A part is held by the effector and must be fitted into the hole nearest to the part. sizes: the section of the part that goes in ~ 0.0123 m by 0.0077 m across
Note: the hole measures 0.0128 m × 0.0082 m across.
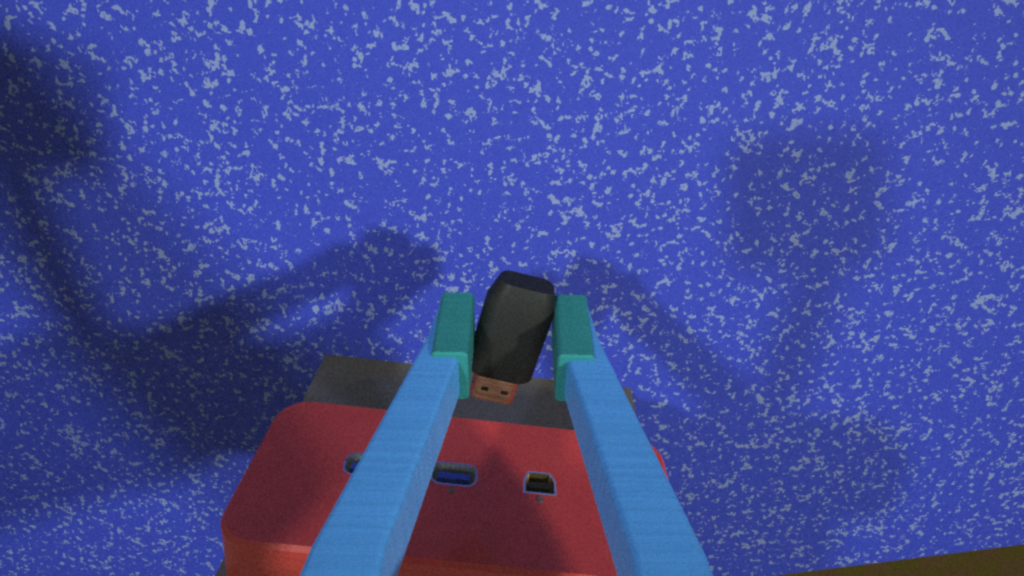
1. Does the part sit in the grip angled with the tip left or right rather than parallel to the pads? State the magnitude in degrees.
14.6° left
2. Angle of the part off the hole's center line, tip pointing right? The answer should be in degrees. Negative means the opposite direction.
-8.8
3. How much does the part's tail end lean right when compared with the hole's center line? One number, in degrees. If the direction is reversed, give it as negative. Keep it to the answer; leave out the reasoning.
8.8
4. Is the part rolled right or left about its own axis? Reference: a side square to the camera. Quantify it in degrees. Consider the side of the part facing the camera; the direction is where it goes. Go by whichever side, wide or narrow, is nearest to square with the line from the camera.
9.8° right
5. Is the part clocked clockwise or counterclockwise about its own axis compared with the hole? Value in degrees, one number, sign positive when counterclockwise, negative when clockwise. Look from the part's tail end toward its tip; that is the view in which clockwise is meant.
1.8
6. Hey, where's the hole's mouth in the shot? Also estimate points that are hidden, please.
(454, 473)
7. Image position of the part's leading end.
(491, 393)
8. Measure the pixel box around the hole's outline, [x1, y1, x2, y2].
[432, 463, 475, 485]
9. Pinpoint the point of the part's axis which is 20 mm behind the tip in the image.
(510, 334)
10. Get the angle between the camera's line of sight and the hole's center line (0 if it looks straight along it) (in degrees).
46.5
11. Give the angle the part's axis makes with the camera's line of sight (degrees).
53.6
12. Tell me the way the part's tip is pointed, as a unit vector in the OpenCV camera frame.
[-0.27, 0.85, 0.46]
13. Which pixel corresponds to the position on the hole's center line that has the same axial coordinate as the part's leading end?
(462, 388)
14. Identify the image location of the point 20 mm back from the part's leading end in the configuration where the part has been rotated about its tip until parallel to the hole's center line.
(499, 331)
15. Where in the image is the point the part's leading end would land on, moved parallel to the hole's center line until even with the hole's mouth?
(480, 478)
